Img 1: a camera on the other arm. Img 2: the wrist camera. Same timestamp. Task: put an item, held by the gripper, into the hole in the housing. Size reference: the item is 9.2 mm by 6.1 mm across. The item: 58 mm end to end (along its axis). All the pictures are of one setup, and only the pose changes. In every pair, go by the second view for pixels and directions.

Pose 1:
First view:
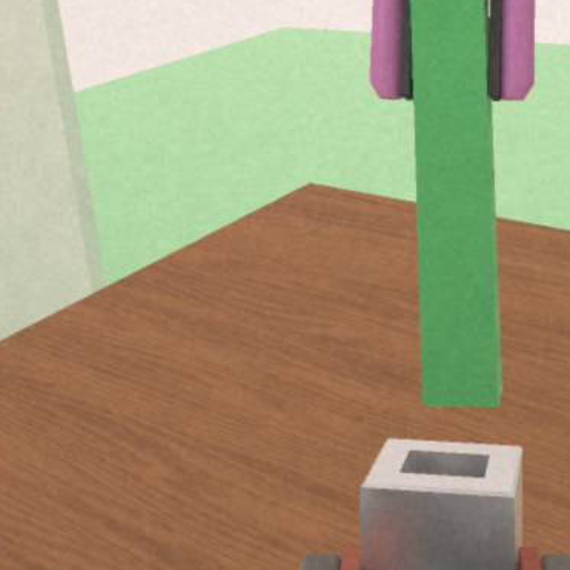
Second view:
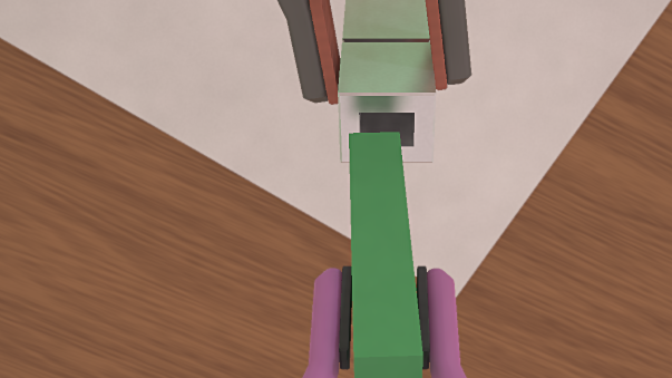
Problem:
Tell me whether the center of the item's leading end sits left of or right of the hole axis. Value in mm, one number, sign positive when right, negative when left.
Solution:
-2

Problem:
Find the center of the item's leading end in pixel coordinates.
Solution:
[374, 147]

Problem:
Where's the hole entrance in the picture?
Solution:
[386, 129]

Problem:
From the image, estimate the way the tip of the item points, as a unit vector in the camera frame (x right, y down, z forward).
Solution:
[-0.04, -0.64, 0.77]

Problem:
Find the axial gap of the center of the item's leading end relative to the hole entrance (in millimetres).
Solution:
9 mm

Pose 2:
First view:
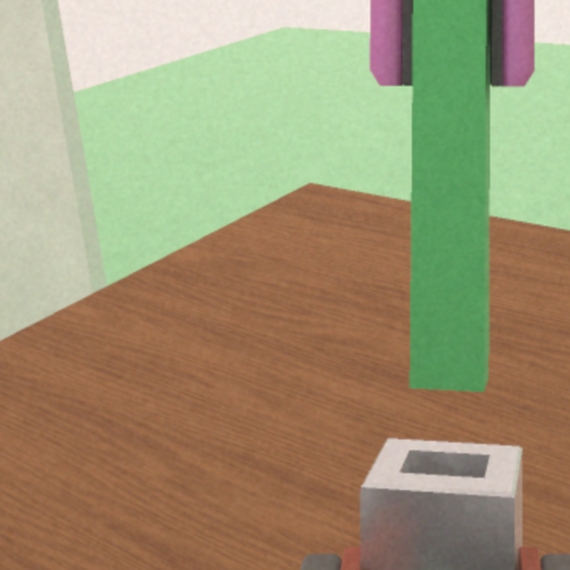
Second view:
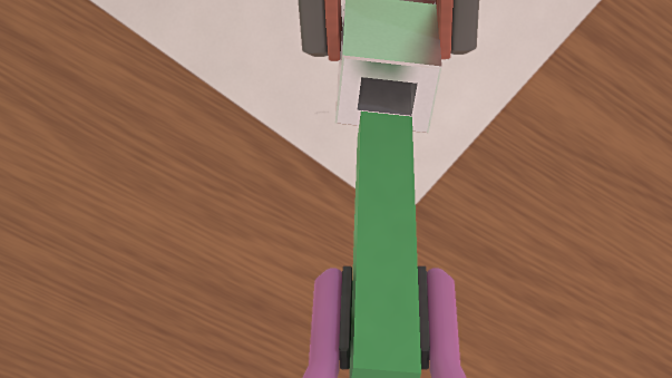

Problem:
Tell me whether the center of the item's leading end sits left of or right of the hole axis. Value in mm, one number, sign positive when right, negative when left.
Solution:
0

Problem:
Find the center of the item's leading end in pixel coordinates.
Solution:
[384, 127]

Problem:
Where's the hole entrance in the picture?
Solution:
[387, 96]

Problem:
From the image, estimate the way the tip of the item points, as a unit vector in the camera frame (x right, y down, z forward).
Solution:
[0.00, -0.72, 0.69]

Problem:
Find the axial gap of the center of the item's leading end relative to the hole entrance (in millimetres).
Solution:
10 mm

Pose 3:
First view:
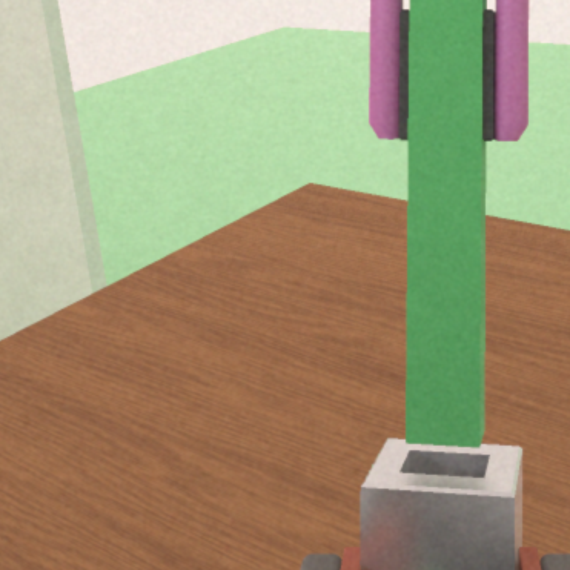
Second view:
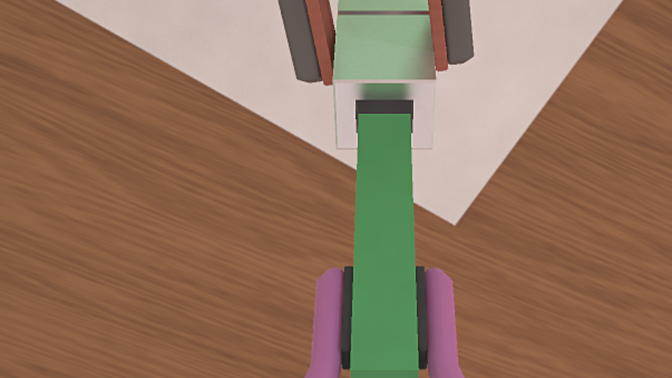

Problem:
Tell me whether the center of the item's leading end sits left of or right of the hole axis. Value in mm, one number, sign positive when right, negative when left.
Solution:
0

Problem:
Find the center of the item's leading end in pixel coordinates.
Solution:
[384, 127]

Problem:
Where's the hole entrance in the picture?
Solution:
[384, 116]

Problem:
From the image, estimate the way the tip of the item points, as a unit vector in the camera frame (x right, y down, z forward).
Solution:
[0.00, -0.72, 0.69]

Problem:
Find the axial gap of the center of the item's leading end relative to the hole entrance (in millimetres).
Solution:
3 mm

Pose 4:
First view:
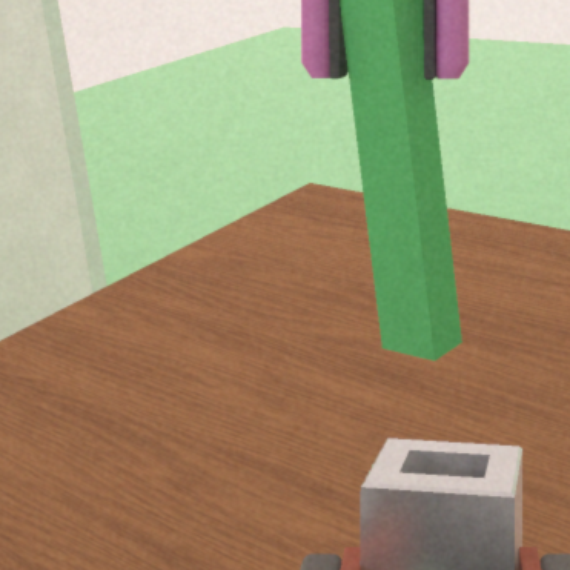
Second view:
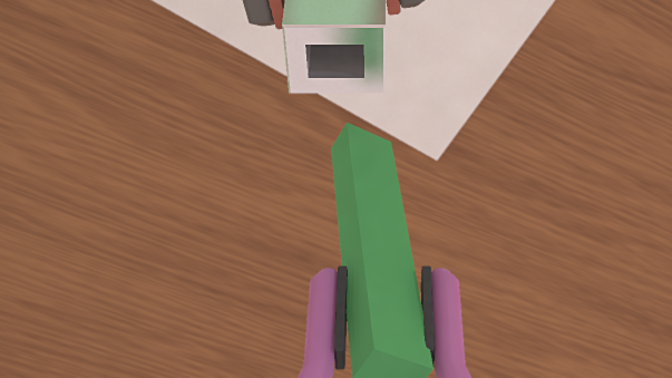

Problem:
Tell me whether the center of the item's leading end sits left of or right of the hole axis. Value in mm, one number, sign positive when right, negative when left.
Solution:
5

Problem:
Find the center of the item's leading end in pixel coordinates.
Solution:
[361, 145]

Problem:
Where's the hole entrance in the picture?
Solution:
[335, 61]

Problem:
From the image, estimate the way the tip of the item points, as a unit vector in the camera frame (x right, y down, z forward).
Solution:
[-0.09, -0.65, 0.76]

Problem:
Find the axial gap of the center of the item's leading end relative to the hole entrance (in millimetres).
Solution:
12 mm
